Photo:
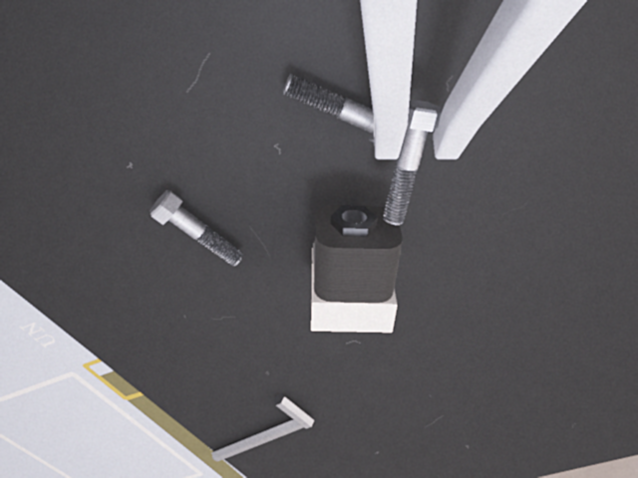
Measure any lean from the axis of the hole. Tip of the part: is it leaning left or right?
Left.

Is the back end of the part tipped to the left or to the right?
right

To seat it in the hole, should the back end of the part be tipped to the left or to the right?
left

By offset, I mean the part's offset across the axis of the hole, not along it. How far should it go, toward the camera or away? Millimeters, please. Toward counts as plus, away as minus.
-3 mm

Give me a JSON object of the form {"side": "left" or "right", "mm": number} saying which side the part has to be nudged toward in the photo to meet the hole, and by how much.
{"side": "left", "mm": 15}

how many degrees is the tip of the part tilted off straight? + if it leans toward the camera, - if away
+9°
